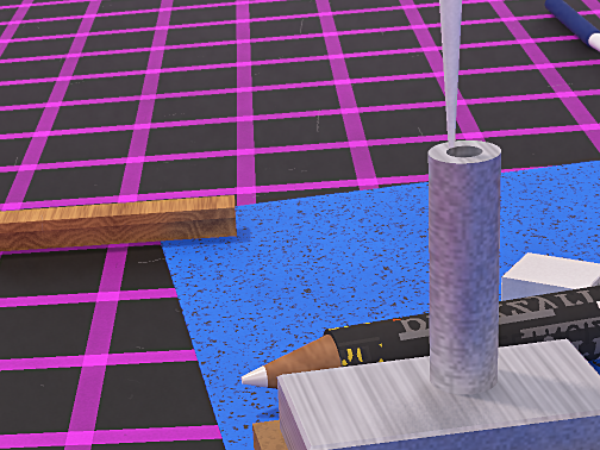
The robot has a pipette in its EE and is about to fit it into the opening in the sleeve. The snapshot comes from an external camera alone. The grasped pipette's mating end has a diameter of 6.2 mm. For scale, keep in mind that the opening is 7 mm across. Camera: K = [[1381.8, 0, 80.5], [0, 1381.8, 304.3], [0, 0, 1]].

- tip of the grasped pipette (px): [451, 146]
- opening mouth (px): [464, 151]
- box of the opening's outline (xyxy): [446, 145, 482, 157]
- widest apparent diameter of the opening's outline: 36 px
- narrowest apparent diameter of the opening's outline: 12 px
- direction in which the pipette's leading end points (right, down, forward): [0.12, 0.90, 0.42]
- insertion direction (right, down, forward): [0.11, 0.90, 0.41]
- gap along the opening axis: 1.5 mm
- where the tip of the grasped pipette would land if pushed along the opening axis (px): [451, 153]
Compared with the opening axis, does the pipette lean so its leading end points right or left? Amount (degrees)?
0 degrees
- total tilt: 0 degrees
